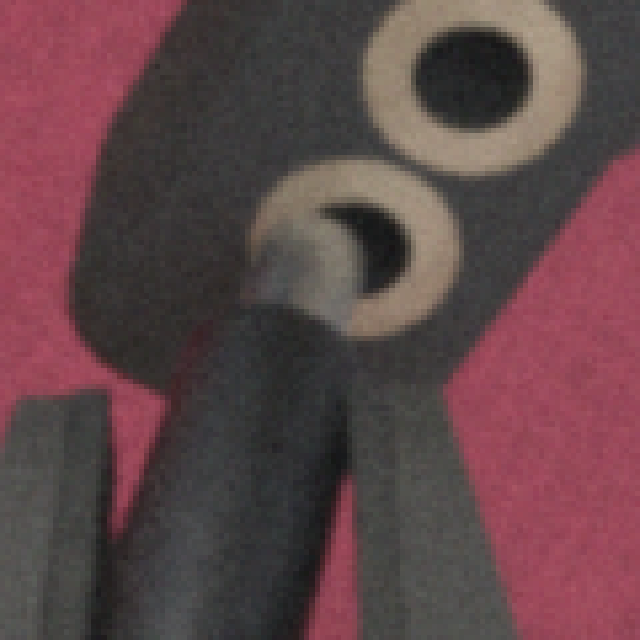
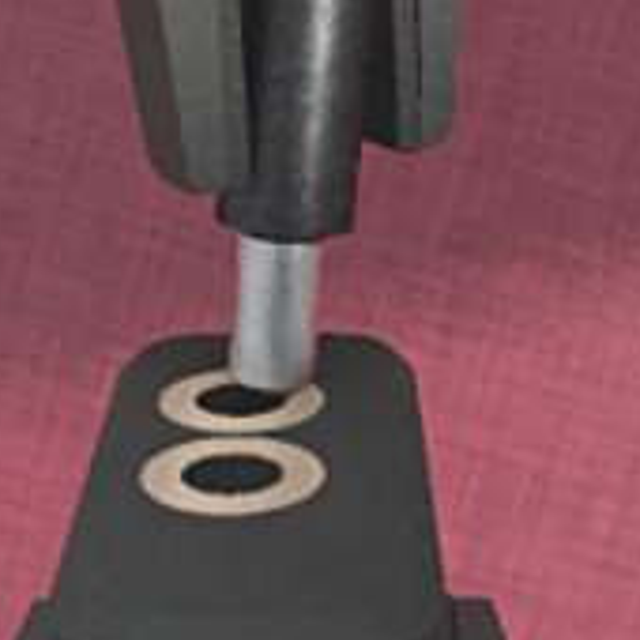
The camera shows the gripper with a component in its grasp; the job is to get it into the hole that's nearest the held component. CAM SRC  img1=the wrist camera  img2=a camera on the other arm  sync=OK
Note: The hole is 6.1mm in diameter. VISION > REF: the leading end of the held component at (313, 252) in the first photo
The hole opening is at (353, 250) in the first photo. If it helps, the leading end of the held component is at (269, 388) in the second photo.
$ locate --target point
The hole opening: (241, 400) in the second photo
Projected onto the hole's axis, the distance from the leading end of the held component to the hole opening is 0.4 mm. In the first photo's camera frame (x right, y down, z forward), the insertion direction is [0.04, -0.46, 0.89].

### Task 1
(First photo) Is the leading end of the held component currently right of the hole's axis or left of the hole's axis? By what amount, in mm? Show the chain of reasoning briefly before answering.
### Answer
Tip at (313, 252), hole at (353, 250)
Gap along the axis ≈ 0.4 mm
Pushed straight in, it lands at (313, 248)
Its miss has a component of 40.3 px left
Scale that way ≈ 19.67 px/mm
Offset = 40.3 / 19.67 = 2.0 mm
Final answer: left, 2.0 mm
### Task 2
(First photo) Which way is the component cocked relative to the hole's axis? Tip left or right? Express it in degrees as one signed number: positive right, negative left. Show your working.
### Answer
Tip at (313, 252)
20 mm back along its center line: (237, 500)
If it were straight, that would be at (294, 497)
The difference has a component of 57.0 px left
At about 22.94 px/mm, that's 57.0 / 22.94 = 2.5 mm
Its rear end leans asin(2.5 / 20) = 7° that way, so its tip points right
Final answer: +7
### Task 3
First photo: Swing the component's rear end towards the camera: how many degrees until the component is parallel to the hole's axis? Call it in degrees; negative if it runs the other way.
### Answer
+1
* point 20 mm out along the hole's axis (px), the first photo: (342, 494)
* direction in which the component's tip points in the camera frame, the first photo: [0.16, -0.47, 0.87]
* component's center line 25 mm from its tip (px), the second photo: (303, 2)
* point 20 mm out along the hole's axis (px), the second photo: (233, 94)
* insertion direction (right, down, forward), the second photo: [0.01, 0.94, 0.34]
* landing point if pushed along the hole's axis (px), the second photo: (269, 394)
